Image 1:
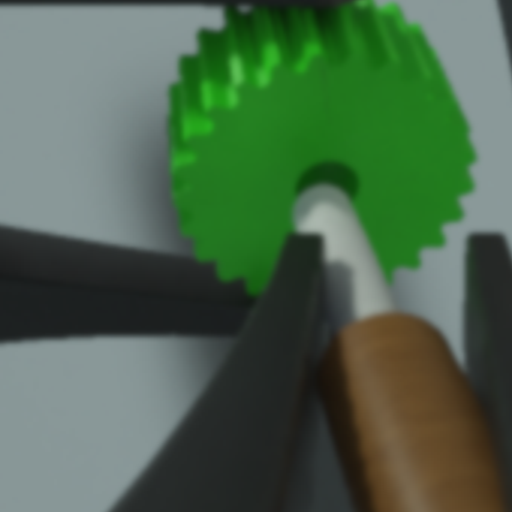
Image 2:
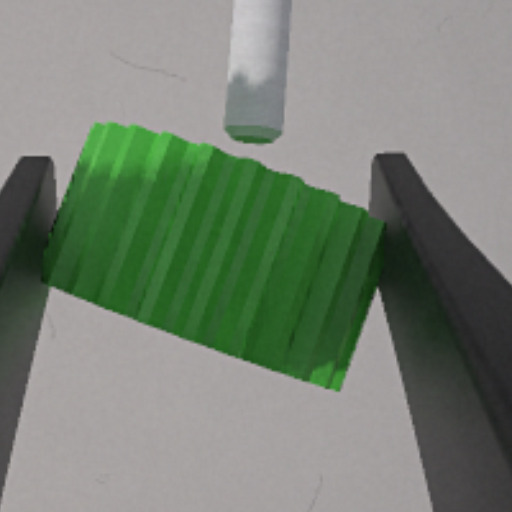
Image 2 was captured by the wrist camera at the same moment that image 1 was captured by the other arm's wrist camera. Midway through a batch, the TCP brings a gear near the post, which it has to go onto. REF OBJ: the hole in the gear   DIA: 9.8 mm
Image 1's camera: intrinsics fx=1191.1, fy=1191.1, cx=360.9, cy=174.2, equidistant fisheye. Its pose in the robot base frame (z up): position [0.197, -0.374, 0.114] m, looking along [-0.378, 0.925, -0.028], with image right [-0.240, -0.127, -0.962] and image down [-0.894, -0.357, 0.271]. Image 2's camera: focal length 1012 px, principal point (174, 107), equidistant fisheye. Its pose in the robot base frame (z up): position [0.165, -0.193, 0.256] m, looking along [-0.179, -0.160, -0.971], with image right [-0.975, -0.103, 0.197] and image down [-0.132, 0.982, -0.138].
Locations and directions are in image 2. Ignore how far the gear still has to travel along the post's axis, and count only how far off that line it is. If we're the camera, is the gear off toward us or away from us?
away from us
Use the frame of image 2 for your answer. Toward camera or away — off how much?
2 mm away from the camera.
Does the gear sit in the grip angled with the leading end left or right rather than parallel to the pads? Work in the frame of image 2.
Right
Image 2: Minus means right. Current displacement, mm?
1 mm
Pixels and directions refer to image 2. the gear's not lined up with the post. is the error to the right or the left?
to the left
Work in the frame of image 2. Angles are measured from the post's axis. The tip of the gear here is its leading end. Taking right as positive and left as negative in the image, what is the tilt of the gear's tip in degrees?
15°
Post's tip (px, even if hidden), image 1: (321, 209)
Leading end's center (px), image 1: (327, 187)
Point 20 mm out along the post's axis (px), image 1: (303, 163)
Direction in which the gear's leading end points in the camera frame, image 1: [0.17, 0.58, -0.80]
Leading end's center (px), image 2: (242, 184)
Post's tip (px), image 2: (252, 140)
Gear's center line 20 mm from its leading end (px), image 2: (193, 314)
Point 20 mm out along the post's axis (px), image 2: (240, 278)
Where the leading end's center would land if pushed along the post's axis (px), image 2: (245, 141)
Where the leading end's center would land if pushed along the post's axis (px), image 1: (333, 202)
